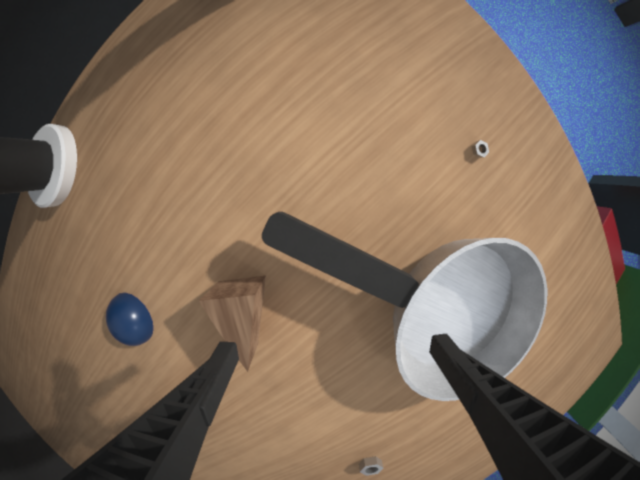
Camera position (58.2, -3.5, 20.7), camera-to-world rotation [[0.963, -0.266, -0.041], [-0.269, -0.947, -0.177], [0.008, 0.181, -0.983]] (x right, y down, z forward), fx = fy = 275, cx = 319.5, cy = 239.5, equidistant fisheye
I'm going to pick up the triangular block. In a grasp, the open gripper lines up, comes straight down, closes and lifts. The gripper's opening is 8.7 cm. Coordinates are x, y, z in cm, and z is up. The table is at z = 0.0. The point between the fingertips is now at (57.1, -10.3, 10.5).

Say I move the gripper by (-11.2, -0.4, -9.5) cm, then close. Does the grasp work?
No.

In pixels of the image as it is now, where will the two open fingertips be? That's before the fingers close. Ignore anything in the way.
(159, 313) and (249, 319)
